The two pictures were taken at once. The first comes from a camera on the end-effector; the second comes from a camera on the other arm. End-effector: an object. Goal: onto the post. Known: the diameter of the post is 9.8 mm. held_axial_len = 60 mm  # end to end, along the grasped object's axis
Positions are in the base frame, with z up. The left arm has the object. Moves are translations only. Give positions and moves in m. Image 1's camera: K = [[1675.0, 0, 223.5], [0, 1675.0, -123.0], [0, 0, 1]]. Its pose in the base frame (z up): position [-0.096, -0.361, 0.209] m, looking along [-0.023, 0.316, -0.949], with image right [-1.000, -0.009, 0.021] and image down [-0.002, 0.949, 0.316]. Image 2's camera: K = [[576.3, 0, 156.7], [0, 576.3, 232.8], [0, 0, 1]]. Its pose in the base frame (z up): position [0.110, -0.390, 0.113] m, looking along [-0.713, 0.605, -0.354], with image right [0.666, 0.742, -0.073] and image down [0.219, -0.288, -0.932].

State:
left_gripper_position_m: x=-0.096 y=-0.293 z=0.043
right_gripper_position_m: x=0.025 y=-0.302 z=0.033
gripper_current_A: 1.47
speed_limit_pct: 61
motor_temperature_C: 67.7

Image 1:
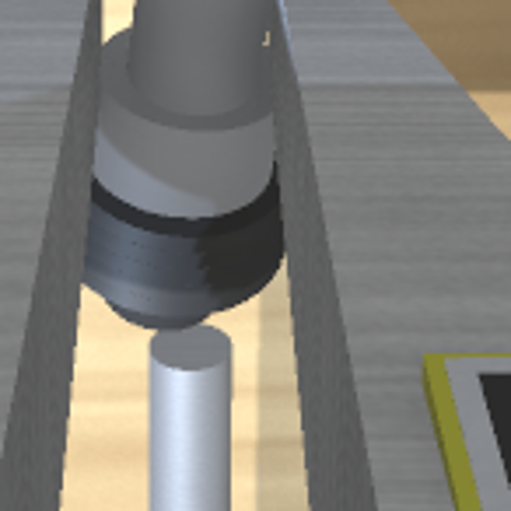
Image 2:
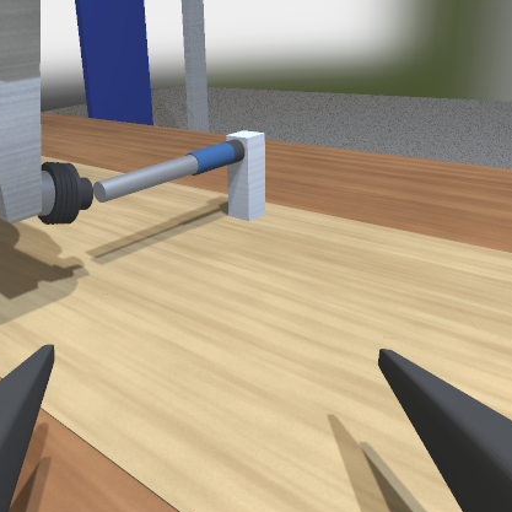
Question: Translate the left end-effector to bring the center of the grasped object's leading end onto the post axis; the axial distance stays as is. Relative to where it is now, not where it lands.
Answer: x=-0.003 y=0.000 z=-0.002

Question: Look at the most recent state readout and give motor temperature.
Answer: 67.7 C
